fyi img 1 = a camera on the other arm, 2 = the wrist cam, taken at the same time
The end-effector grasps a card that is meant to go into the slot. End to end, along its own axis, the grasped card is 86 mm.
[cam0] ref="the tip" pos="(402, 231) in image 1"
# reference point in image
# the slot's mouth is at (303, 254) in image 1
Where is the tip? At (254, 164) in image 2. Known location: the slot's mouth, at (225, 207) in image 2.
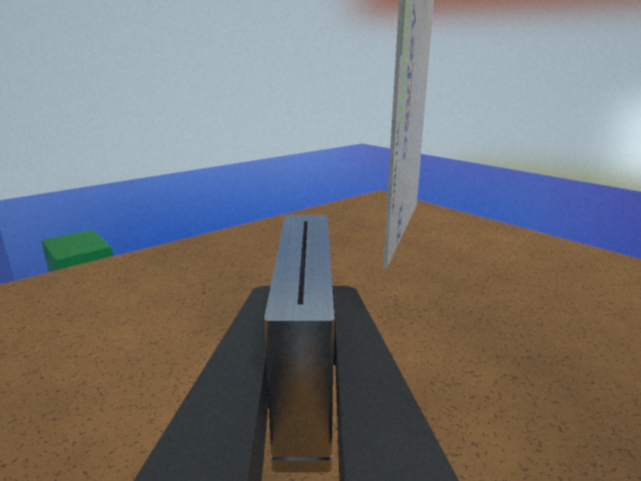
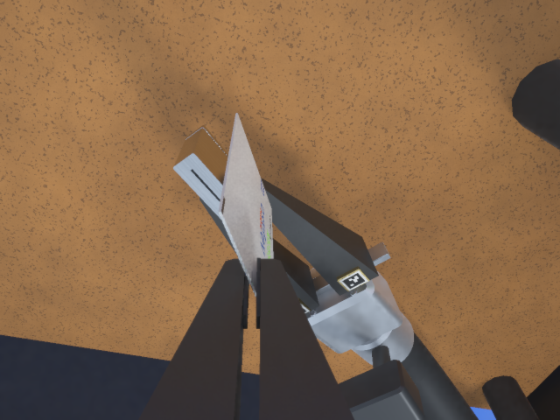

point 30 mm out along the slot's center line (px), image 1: (302, 139)
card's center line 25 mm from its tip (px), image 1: (409, 143)
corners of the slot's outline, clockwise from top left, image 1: (303, 222), (307, 222), (303, 302), (297, 302)
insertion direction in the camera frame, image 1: [0.00, 0.93, 0.37]
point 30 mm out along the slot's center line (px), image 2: (220, 240)
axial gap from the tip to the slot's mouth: 2.1 mm
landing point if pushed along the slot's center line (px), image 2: (255, 162)
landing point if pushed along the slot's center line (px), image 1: (402, 238)
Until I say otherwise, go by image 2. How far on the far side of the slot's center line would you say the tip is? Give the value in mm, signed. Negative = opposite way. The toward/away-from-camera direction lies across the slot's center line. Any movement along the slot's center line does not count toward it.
-27.8
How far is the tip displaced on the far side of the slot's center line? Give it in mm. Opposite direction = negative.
-27.8
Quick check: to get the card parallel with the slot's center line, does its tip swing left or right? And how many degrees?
0.0 degrees
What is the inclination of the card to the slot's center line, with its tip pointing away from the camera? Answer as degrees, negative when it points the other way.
0.0
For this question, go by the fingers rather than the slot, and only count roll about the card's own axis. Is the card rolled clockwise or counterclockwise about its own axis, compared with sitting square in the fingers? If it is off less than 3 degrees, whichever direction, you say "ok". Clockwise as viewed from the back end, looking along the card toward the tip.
counterclockwise
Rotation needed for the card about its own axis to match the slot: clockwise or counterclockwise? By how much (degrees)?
18.8 degrees counterclockwise
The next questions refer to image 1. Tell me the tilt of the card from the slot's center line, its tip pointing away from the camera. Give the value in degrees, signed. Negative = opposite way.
0.0
